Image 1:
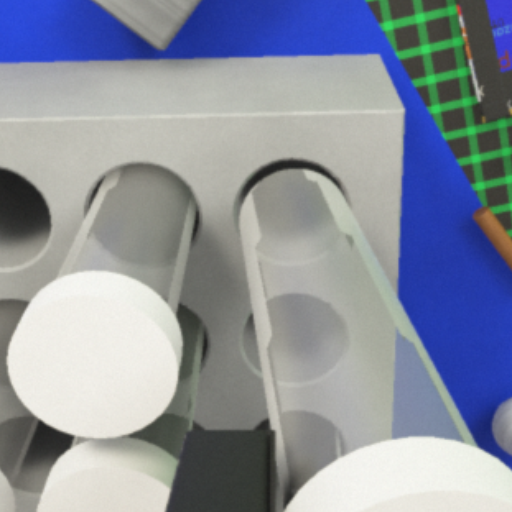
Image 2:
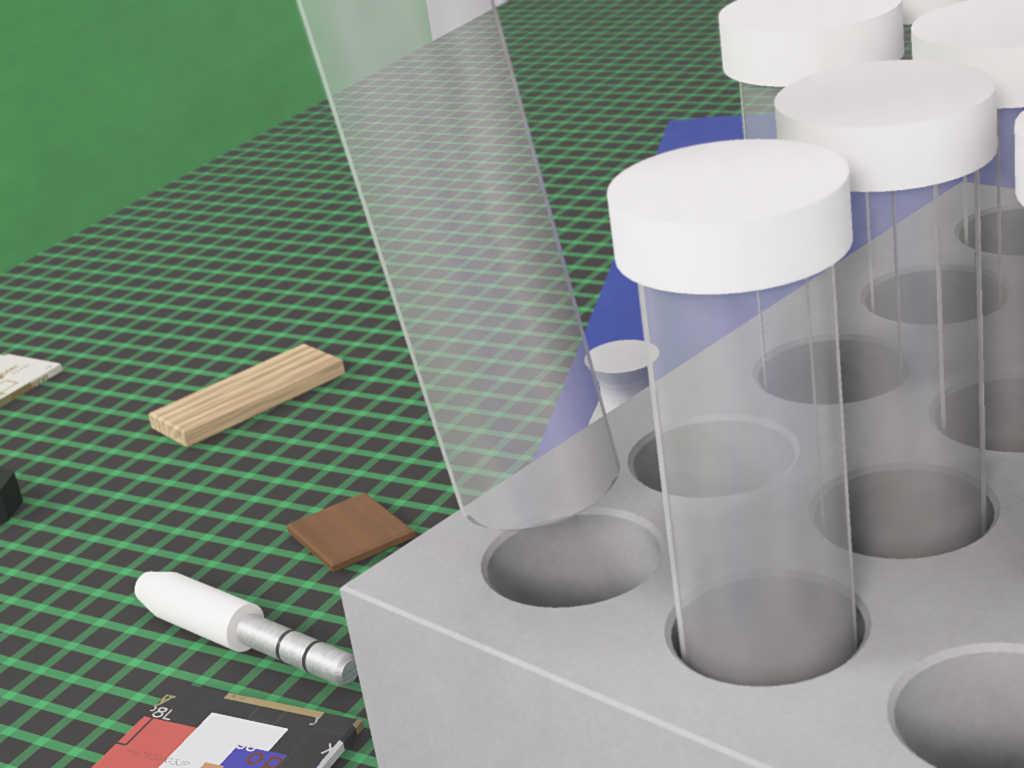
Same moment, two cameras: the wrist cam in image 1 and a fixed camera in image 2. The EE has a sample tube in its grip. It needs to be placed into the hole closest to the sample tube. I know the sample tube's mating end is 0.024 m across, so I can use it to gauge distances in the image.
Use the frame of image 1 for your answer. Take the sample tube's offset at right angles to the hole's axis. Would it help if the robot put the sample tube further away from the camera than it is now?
Yes
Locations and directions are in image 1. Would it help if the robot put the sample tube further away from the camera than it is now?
Yes
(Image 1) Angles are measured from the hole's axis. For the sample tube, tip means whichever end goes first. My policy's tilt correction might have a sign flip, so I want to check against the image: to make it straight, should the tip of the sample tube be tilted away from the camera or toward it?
The tip should be tilted toward the camera.
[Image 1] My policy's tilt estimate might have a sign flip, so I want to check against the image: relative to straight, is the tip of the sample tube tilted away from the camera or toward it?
The tip is tilted away from the camera.
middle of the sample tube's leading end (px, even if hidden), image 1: (293, 220)
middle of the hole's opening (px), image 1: (292, 213)
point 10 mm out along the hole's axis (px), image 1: (293, 231)
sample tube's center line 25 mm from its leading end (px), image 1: (308, 262)
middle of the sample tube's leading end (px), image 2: (540, 489)
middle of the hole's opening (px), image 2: (572, 554)
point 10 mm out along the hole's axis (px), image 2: (564, 497)
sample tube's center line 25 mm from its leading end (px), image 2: (495, 336)
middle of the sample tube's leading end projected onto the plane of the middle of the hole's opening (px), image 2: (553, 568)
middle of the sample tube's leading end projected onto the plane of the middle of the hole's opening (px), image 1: (292, 196)
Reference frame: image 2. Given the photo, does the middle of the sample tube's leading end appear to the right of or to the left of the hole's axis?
left
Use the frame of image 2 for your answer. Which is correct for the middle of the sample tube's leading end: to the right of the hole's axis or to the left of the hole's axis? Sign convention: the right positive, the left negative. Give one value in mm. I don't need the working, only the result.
-3
